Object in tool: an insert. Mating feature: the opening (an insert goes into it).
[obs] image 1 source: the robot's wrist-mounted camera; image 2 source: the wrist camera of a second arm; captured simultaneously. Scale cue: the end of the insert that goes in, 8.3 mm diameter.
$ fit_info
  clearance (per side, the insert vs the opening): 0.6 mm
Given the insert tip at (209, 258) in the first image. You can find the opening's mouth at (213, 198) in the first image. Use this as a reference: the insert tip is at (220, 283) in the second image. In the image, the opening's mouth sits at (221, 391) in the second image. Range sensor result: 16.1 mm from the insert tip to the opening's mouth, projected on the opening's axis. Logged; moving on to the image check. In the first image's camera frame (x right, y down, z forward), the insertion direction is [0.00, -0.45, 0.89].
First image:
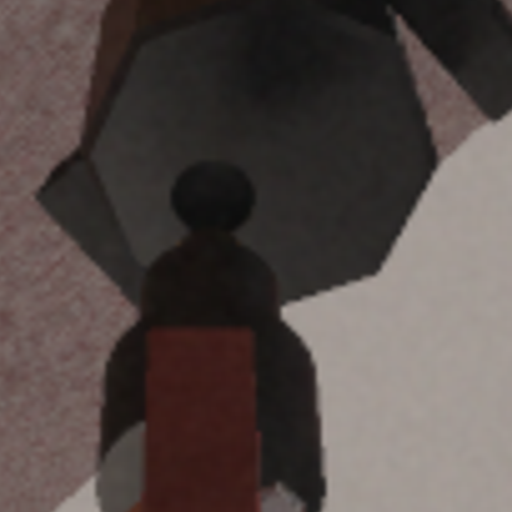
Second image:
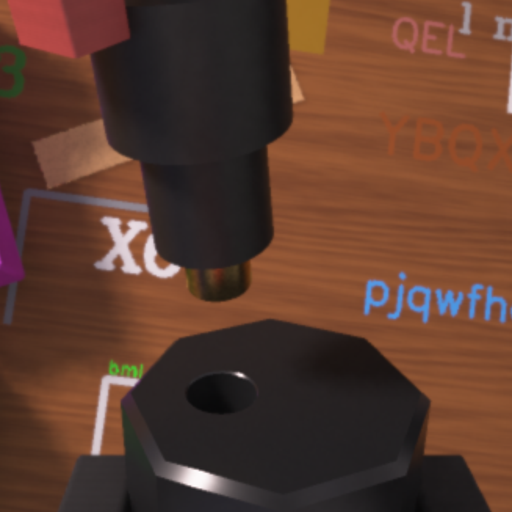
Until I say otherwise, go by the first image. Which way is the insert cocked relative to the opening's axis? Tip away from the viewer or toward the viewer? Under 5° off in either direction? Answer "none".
toward
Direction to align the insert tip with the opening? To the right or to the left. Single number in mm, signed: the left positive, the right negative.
-0.4
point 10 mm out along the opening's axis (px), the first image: (213, 236)
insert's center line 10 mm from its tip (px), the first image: (209, 313)
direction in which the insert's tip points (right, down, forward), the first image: [0.00, -0.57, 0.82]
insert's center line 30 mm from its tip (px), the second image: (190, 49)
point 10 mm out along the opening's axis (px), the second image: (221, 328)
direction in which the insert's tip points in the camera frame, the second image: [0.09, 0.83, 0.55]
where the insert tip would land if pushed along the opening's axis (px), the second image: (221, 389)
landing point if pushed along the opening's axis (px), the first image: (209, 195)
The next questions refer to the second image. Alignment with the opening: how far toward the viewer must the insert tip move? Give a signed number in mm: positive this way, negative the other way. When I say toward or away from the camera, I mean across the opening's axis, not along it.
+0.5
